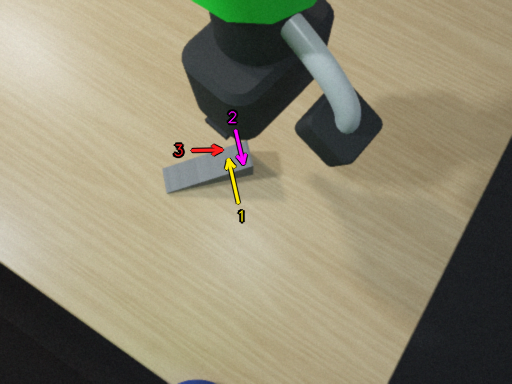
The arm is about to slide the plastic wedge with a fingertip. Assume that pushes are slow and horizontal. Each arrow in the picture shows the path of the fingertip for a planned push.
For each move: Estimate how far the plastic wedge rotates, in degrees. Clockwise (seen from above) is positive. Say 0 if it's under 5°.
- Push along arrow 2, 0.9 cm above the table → 31
